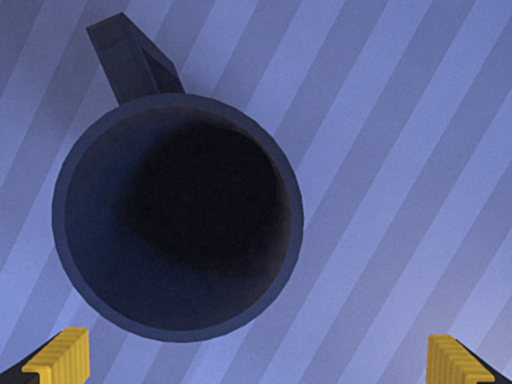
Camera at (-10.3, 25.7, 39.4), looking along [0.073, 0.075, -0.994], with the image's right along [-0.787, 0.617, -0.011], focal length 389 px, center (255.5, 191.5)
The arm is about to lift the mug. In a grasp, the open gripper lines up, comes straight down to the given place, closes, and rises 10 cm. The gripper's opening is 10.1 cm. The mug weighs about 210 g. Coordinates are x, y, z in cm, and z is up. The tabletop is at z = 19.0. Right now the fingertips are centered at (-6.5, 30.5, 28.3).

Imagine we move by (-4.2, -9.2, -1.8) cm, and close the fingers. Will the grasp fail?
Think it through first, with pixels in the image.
Open fingertips: (26, 33) and (341, 37)
Their height above the table: 7.5 cm
Way in: clear.
The fingers overlap it by 1.3 cm from their tips.
Width at the pads: 1.3 cm
Once gripped, the pads press on it head-on.
Weight: about 210 g
Center of mass: (199, 183), 5.1 cm horizontally from the middle of where it's gripped
The pads can hold that.
Answer: No
